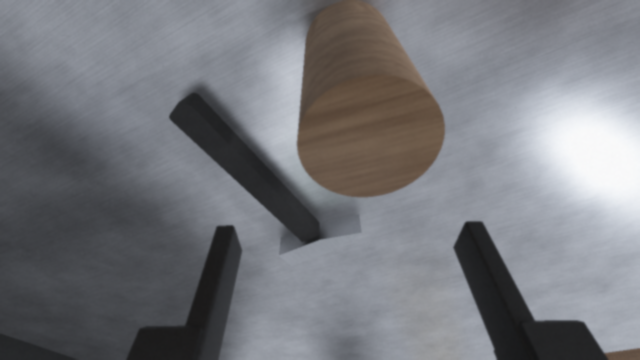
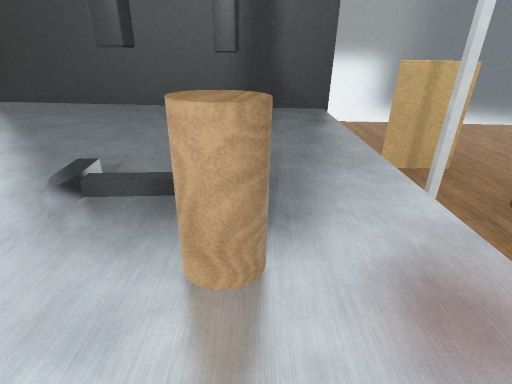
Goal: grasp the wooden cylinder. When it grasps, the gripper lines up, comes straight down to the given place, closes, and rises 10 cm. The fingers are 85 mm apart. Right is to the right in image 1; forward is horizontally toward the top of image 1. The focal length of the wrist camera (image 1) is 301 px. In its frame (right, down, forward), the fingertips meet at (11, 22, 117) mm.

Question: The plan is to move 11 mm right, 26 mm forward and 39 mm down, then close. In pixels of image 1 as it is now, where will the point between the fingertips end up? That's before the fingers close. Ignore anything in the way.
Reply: (370, 124)

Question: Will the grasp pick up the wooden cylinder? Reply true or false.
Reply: true

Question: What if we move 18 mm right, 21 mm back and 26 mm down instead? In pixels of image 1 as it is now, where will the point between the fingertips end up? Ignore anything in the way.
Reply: (376, 219)

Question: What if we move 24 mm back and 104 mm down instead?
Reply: (334, 137)
